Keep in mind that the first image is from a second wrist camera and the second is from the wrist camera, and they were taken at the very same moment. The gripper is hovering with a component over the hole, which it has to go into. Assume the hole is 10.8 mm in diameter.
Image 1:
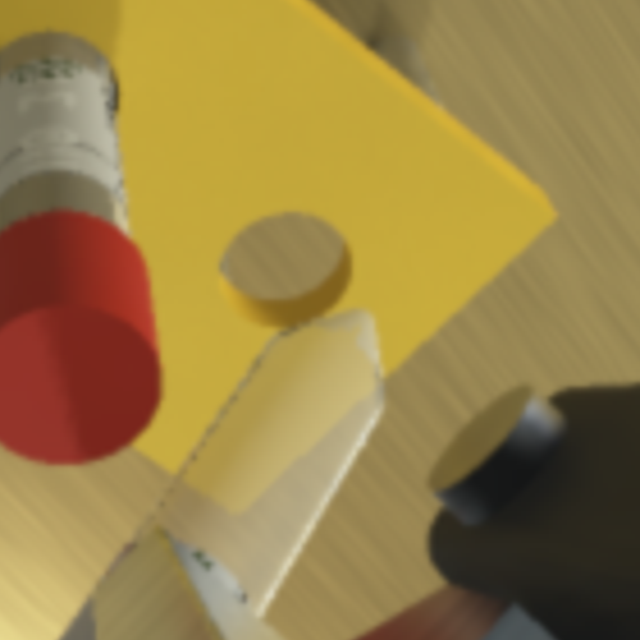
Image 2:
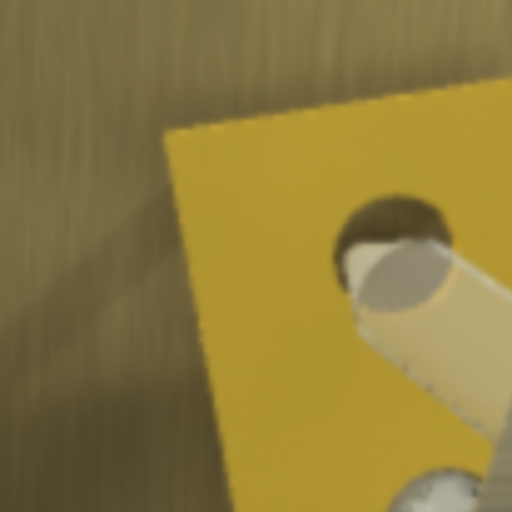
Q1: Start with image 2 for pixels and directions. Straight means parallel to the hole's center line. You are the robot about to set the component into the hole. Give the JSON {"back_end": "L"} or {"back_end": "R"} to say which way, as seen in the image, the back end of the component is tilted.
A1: {"back_end": "R"}
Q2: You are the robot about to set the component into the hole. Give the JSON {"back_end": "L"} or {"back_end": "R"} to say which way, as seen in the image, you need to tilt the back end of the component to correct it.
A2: {"back_end": "L"}
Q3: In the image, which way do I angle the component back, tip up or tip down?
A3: Tip down
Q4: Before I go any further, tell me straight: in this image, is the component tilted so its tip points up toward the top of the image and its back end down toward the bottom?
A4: Yes
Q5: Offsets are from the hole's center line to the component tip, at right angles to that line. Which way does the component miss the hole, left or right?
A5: left
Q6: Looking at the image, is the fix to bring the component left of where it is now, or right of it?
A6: The fix is to bring it right.
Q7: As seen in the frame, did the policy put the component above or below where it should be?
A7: Above
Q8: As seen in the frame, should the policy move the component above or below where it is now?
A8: Below
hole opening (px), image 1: (285, 271)
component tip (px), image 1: (359, 321)
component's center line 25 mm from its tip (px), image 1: (235, 514)
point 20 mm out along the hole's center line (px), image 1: (320, 415)
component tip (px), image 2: (358, 258)
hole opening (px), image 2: (397, 256)
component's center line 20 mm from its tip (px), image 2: (485, 353)
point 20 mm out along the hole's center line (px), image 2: (429, 280)
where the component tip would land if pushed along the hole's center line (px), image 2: (344, 246)
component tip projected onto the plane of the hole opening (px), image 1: (337, 246)
